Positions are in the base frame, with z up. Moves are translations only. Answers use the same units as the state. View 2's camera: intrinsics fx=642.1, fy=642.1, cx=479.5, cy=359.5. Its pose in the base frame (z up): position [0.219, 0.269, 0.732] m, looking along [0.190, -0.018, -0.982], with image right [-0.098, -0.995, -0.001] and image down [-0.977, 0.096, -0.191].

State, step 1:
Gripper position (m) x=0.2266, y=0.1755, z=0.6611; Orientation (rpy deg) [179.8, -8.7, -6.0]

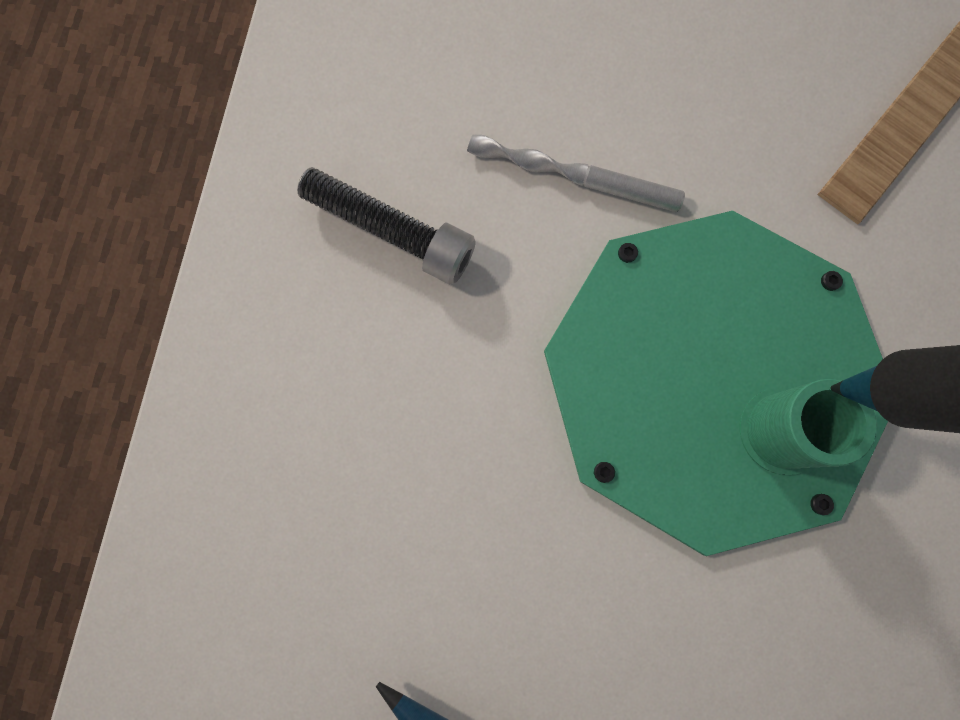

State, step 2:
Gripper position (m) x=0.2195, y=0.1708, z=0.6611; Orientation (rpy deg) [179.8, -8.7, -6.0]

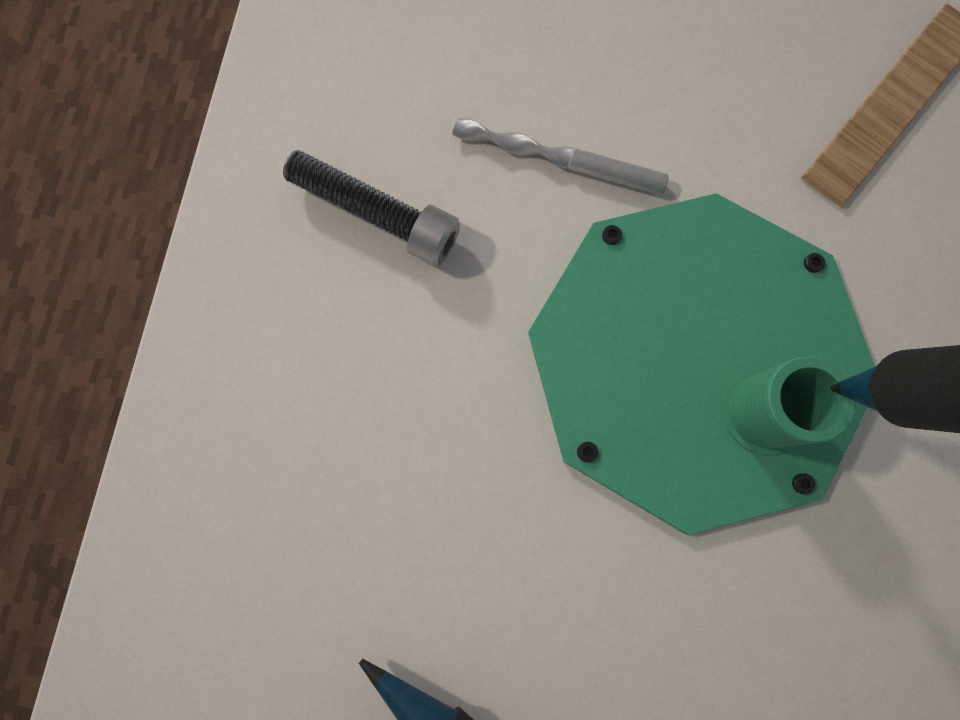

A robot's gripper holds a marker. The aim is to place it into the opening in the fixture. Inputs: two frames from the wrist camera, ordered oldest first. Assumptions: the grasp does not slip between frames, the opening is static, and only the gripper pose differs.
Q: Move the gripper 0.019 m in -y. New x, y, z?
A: x=0.2195, y=0.1518, z=0.6611
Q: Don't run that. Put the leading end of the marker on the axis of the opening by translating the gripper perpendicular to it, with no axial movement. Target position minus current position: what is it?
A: x=-0.0019, y=0.0033, z=0.0000
